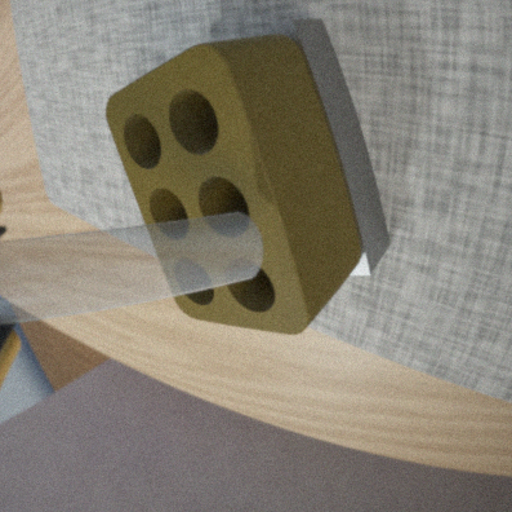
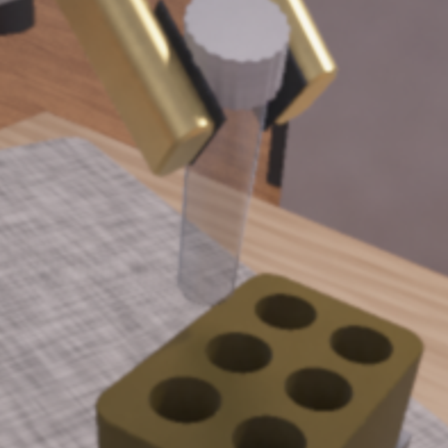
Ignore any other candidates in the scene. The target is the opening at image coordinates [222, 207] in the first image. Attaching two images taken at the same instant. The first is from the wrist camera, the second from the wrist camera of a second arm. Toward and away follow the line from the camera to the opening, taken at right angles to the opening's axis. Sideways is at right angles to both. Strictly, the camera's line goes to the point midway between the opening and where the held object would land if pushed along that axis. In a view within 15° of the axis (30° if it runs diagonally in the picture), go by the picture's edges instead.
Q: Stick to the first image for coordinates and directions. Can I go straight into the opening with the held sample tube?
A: No. Swing the held sample tube's back end 20° down in the image and 7° toward the camera, pivoting on its tip. Shift the held sample tube 11.9 mm up in the image and 13.5 mm away from the camera. Then guide it straight in.
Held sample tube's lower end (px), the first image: (244, 245)
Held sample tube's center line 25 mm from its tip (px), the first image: (153, 261)
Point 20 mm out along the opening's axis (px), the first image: (175, 235)
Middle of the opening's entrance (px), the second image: (239, 352)
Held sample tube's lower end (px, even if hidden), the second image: (206, 283)
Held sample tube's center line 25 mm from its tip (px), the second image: (212, 227)
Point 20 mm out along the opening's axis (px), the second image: (244, 294)
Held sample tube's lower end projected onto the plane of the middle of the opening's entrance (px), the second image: (204, 320)
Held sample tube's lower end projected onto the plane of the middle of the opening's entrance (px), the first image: (273, 223)
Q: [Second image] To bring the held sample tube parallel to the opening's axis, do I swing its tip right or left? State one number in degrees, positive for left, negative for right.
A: -3
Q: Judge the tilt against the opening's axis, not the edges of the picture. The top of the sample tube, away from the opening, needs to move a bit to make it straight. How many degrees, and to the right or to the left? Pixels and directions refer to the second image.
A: 3° to the left
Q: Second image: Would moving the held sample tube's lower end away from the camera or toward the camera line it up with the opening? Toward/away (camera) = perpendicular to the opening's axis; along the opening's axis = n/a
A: Toward
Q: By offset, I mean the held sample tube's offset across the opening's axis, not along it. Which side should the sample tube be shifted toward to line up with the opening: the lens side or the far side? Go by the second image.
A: the lens side
